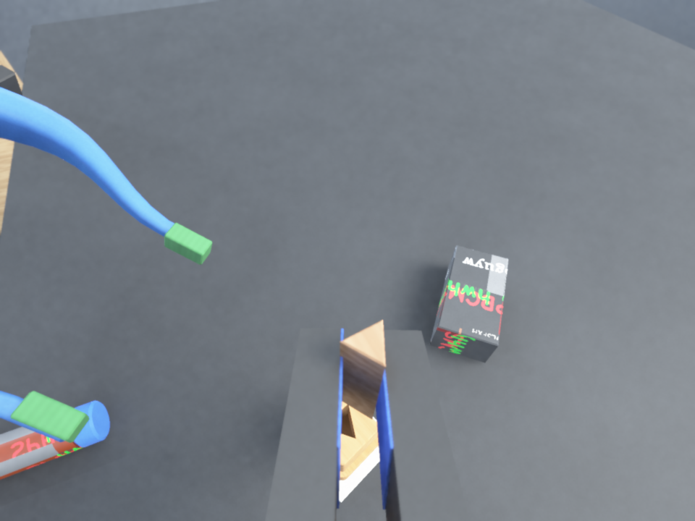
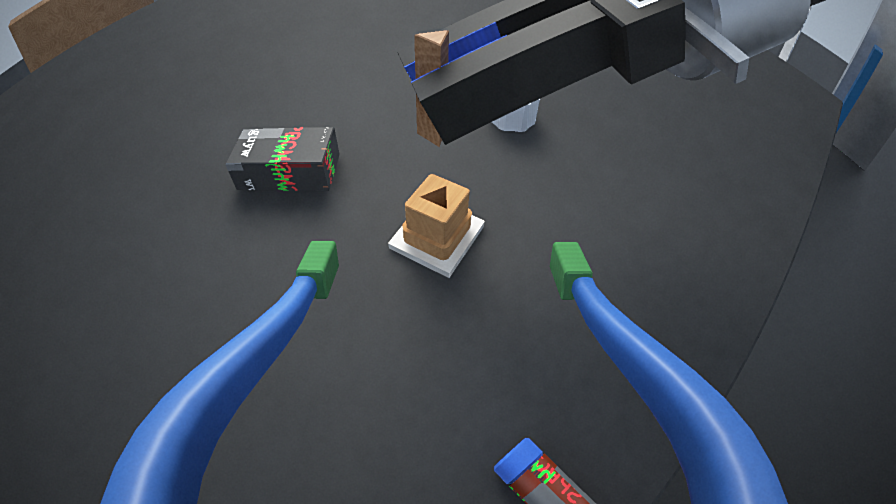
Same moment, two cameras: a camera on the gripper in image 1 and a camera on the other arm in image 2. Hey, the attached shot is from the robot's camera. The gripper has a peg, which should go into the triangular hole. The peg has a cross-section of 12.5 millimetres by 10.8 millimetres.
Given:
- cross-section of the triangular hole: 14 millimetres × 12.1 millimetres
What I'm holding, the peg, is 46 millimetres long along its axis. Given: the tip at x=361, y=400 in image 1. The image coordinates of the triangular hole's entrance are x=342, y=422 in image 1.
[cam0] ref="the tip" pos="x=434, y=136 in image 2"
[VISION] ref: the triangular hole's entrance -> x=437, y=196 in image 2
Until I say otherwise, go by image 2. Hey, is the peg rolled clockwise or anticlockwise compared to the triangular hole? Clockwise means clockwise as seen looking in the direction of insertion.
clockwise
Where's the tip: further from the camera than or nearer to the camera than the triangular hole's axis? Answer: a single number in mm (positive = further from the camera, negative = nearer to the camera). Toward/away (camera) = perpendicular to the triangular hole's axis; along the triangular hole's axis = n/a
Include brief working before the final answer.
Image 2: tip at x=434, y=136, triangular hole at x=437, y=196
Image 1: tip at x=361, y=400, triangular hole at x=342, y=422
Let g be the gap along the axis, d the offset away from image 2's camera, and s the offset to the right in image 2
s ≈ -1.5 mm
In image 2 it looks 24.4 mm out along the axis: 0.68 g + 0.74 d = 24.4
In image 1 it looks 6.2 mm across the axis (right is positive): 0.96 d - 0.28 s = 6.2
Solving: g = 29.3 mm, d = 6.0 mm
Final answer: 6.0
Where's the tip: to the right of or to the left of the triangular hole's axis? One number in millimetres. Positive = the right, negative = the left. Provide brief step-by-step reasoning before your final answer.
Tip at x=434, y=136, triangular hole at x=437, y=196
Gap along the axis ≈ 29.6 mm
Pushed straight in, it lands at x=434, y=187
Its miss has a component of 3.4 px to the left
Scale that way ≈ 2.23 px/mm
Offset = 3.4 / 2.23 = 1.5 mm
Final answer: -1.5
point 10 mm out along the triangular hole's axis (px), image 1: x=342, y=415
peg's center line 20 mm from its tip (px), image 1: x=364, y=379
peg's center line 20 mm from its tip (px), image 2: x=434, y=96
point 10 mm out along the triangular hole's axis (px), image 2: x=437, y=181
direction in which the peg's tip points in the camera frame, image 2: [-0.03, 0.59, 0.80]
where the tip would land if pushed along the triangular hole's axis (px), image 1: x=357, y=423
